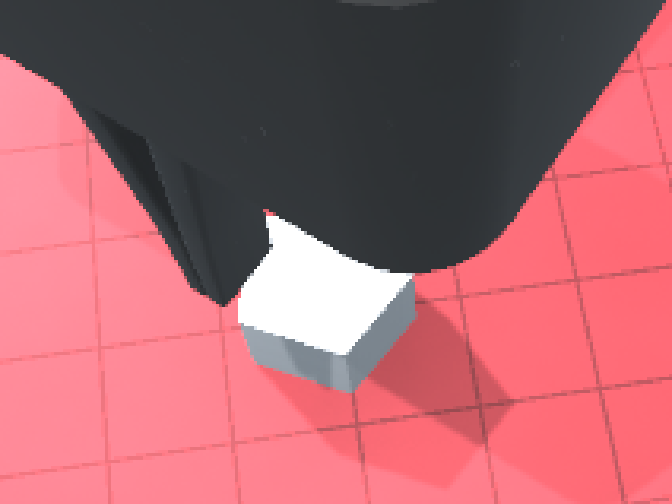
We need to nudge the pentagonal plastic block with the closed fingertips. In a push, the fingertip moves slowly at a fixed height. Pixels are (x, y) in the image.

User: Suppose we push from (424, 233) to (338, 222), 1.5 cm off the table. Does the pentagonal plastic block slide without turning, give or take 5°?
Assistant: No
